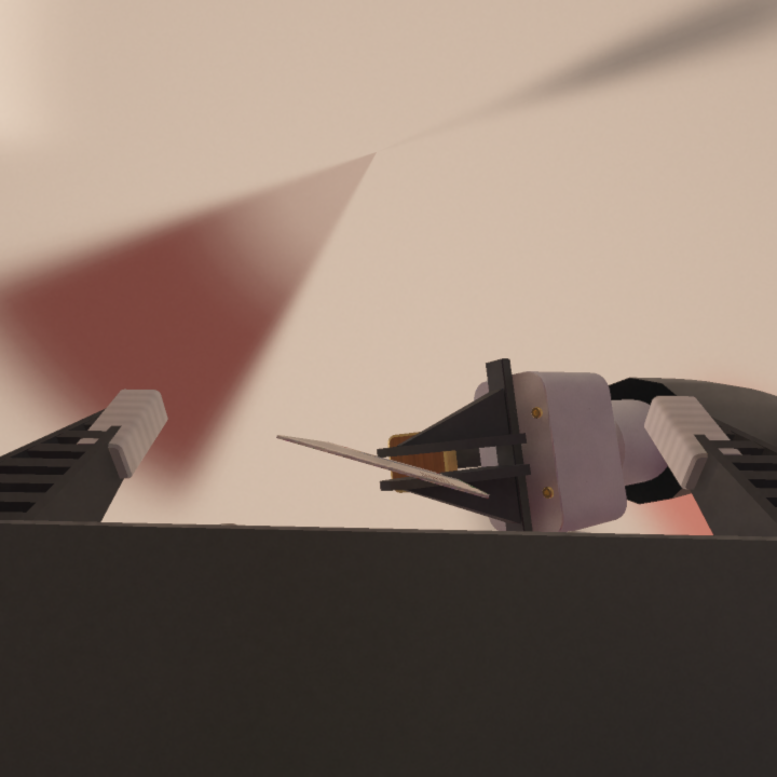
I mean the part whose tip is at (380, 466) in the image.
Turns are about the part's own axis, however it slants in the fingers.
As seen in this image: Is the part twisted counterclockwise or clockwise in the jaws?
Clockwise
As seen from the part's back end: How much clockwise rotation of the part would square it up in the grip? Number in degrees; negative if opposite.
21
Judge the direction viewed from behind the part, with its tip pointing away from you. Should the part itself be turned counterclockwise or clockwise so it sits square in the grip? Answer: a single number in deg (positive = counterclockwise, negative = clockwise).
-21
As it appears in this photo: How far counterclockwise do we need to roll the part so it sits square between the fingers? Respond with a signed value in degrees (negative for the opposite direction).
21
